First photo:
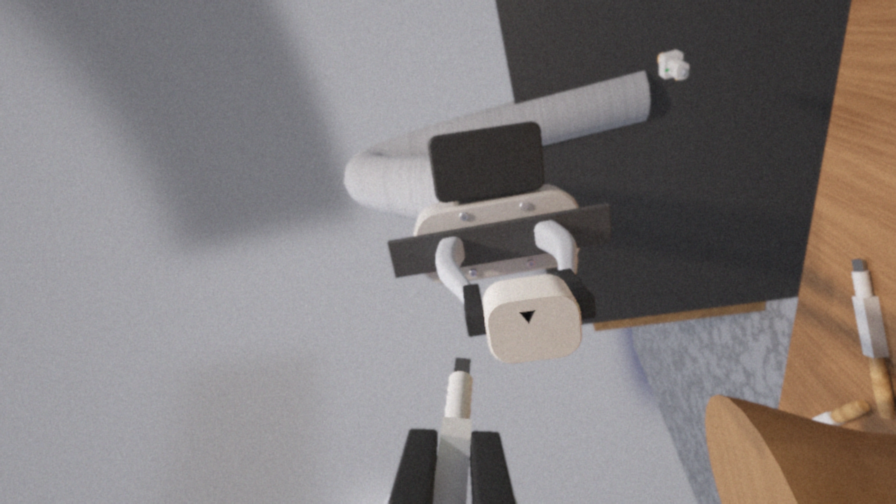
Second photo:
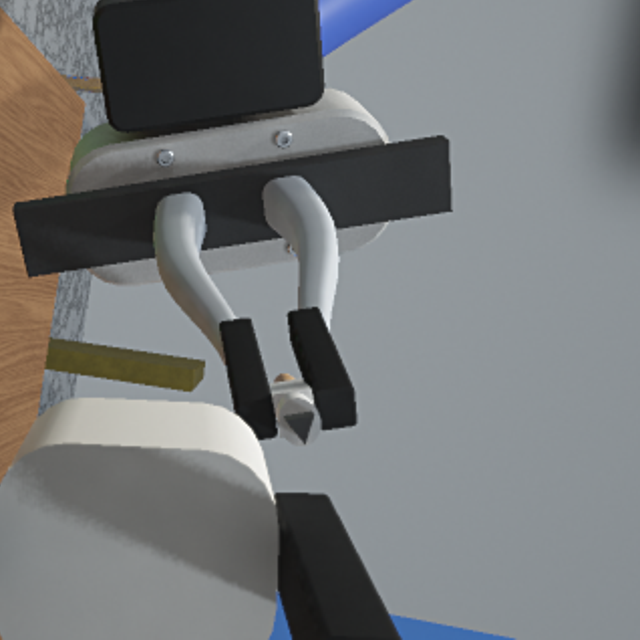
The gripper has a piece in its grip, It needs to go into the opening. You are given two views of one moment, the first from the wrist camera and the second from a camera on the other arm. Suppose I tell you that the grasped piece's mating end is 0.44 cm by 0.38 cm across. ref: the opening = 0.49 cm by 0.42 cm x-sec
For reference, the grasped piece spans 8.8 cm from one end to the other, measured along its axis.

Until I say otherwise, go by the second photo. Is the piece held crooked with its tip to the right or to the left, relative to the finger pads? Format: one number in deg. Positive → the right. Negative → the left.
-3.9

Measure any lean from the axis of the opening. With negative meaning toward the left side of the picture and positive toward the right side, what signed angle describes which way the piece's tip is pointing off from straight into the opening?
-3.1°

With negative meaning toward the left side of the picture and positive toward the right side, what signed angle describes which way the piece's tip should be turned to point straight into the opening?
+3.1°

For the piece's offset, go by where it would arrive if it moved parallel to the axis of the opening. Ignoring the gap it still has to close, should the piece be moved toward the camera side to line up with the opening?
Yes

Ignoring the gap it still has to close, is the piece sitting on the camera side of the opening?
No

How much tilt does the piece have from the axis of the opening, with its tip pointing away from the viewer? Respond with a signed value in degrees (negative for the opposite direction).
-13.9

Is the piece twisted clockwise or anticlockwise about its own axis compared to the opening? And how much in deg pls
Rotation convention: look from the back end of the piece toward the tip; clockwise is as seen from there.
Clockwise, 12.6°

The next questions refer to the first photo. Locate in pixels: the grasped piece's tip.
(463, 360)

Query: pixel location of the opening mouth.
(527, 315)

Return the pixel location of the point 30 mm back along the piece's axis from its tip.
(453, 464)

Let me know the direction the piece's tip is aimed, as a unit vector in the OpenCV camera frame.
[0.11, -0.53, 0.84]

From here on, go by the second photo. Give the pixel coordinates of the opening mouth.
(153, 449)

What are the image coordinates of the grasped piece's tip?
(301, 427)

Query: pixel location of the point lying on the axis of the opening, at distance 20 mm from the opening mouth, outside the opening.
(158, 398)

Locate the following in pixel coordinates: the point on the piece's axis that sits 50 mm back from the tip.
(289, 399)

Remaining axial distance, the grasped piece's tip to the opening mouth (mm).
17.3 mm

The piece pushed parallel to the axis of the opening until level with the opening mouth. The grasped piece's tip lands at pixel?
(322, 476)

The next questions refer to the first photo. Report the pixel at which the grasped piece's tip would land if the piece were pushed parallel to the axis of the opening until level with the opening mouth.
(463, 330)
